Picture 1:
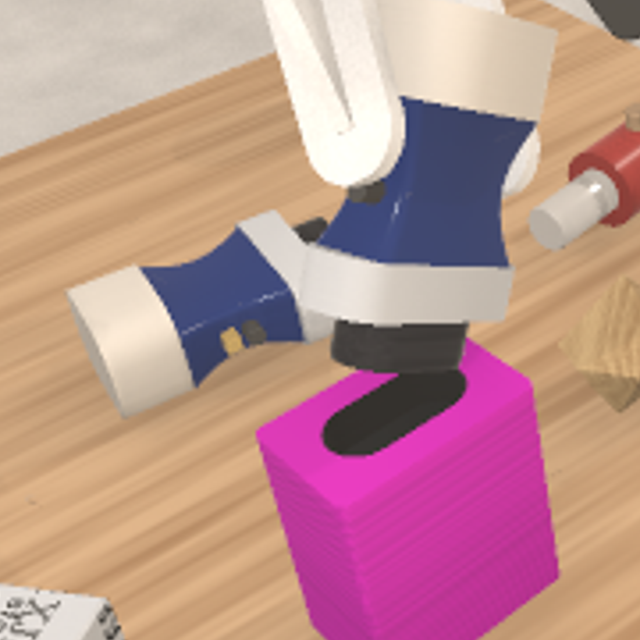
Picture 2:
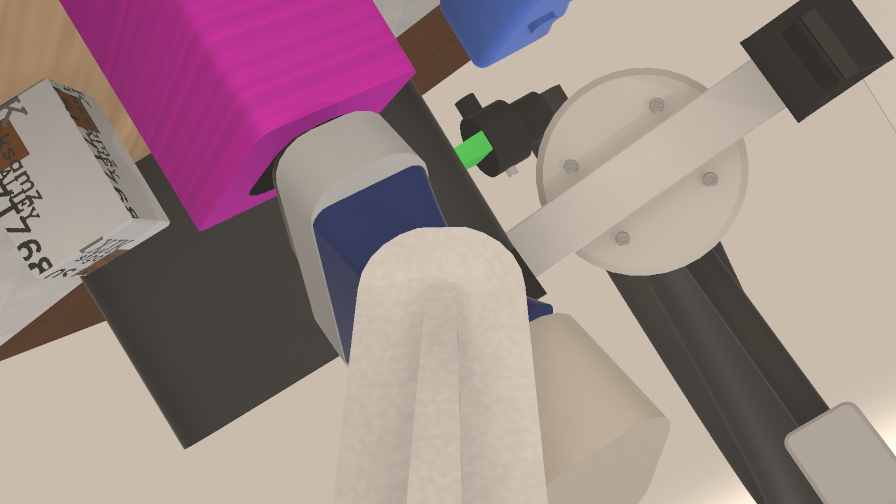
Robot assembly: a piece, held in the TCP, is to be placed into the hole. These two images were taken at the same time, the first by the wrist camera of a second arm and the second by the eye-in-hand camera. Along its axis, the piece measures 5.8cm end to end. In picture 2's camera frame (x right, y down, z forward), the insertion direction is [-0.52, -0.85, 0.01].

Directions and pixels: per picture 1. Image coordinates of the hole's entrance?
(395, 408)

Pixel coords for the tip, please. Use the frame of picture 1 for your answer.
(396, 362)

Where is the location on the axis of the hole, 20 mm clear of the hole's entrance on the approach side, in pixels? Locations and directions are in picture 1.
(374, 311)

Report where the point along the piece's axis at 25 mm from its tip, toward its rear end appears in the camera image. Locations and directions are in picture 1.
(425, 212)

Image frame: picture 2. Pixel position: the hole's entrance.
(300, 156)

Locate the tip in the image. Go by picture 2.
(320, 194)

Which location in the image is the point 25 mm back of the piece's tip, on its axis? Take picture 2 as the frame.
(411, 310)

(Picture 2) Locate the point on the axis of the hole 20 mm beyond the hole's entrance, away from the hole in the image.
(369, 271)

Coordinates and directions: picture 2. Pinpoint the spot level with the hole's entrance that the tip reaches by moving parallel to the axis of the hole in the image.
(295, 154)

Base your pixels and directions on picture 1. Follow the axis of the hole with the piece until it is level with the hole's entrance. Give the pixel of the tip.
(402, 394)

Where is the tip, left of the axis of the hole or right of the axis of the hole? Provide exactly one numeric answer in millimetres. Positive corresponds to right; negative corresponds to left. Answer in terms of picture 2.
-0.4

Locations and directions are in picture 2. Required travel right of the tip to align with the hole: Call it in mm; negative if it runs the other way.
0.4

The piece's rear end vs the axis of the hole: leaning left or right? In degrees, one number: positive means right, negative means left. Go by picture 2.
5

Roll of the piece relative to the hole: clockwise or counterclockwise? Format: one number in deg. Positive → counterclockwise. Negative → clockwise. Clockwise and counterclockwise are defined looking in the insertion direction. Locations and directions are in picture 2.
13

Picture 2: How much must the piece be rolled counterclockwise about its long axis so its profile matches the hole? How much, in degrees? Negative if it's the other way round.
-13

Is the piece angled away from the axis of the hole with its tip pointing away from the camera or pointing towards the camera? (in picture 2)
away

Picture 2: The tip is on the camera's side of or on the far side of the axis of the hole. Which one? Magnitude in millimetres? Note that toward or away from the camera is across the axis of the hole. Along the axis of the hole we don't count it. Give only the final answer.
3.4 mm to the camera's side

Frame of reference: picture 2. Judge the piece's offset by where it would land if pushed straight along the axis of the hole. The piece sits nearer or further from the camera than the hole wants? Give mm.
Nearer, 3.4 mm.

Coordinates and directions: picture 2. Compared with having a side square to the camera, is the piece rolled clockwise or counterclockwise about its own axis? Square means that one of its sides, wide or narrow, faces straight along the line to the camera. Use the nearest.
clockwise

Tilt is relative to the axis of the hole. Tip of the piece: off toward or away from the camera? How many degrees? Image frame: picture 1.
Toward, 26°

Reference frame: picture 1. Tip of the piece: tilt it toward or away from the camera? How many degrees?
Away, 26°
